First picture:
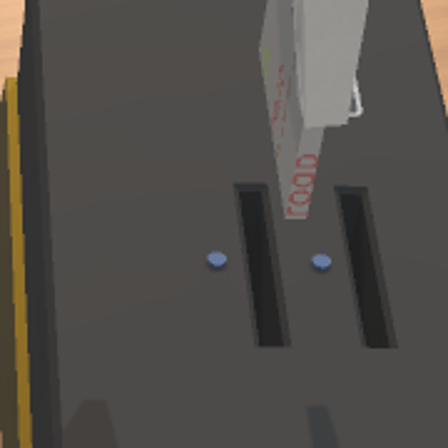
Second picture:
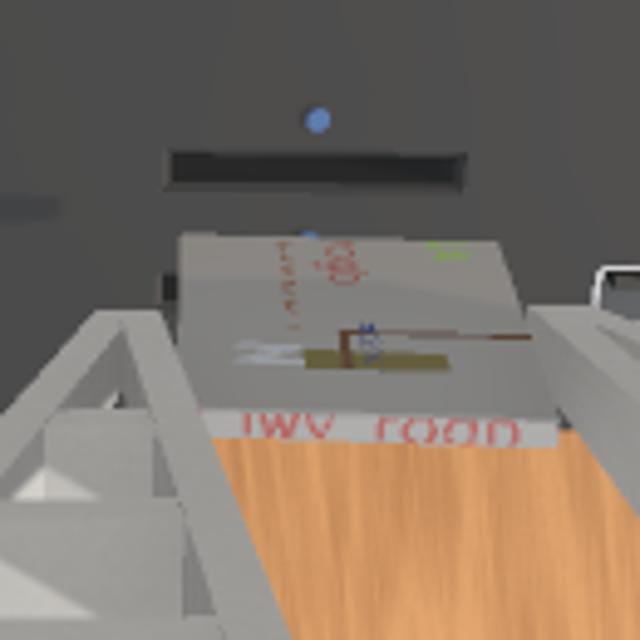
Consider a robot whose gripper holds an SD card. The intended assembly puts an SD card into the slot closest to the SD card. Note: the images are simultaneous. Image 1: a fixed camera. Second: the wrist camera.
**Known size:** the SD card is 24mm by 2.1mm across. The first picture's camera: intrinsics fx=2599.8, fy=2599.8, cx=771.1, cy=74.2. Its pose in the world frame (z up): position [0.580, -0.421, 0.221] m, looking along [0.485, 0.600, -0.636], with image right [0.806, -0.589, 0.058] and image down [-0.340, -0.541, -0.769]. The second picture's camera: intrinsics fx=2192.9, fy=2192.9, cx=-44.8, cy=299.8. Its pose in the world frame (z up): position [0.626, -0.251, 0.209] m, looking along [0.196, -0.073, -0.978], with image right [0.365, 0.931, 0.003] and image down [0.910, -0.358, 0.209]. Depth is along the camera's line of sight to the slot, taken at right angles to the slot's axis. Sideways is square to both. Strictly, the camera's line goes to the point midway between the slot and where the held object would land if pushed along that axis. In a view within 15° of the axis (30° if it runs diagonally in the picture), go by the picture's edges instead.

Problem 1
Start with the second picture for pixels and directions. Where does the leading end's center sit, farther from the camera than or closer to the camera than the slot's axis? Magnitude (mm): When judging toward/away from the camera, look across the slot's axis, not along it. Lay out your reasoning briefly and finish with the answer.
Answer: The second picture: leading end at (337, 250), slot at (313, 171)
The first picture: leading end at (281, 133), slot at (261, 262)
Let g be the gap along the axis, d the offset away from the second picture's camera, and s the offset to the right in the second picture
s ≈ -0.7 mm
In the second picture it looks 6.2 mm out along the axis: 0.38 g + 0.93 d = 6.2
In the first picture it looks 13.3 mm out along the axis: 0.74 g + 0.42 d + 0.53 s = 13.3
Solving: g = 19.1 mm, d = -1.1 mm
Final answer: 1.1 mm closer

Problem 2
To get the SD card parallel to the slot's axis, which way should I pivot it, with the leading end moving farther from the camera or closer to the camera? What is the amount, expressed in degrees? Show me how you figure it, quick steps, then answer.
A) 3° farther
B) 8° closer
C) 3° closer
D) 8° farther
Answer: If it were straight, the SD card would be seen about 24° from end-on
It's seen about 21° from end-on
Its back end leans 24 - 21 = 3° closer to the camera, so its leading end points farther from the camera
Final answer: C

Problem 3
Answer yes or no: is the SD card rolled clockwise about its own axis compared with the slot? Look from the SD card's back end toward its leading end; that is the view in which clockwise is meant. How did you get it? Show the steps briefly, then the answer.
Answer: Across its leading end, its midline runs from (180, 245) to (496, 254)
Matched to the slot, that would run from (180, 242) to (496, 258)
So it's rolled about 2° counterclockwise
Final answer: No

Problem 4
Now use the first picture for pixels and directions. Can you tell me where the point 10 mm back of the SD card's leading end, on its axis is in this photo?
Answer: (294, 64)

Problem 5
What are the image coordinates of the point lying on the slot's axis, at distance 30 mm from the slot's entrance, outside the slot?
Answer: (301, 43)

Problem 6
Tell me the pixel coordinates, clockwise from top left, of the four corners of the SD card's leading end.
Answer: (258, 51), (278, 51), (305, 220), (284, 220)

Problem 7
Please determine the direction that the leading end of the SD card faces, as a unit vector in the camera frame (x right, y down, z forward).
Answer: [-0.25, 0.71, 0.66]

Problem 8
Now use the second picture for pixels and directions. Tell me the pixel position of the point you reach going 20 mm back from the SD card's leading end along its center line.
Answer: (353, 353)

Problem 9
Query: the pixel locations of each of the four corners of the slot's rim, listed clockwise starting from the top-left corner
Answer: (171, 155), (459, 159), (455, 187), (169, 183)

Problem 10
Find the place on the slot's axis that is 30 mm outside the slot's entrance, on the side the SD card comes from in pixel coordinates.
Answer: (376, 315)

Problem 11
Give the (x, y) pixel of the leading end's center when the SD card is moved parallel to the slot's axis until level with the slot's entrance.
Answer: (301, 165)

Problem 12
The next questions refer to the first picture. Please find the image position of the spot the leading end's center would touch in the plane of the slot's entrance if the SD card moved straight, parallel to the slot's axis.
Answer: (256, 269)
